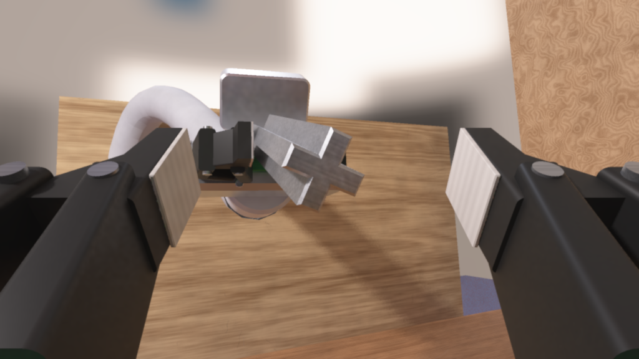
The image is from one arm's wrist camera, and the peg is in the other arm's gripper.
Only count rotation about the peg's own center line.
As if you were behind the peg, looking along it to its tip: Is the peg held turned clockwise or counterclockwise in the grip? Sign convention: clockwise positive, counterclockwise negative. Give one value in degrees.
-22
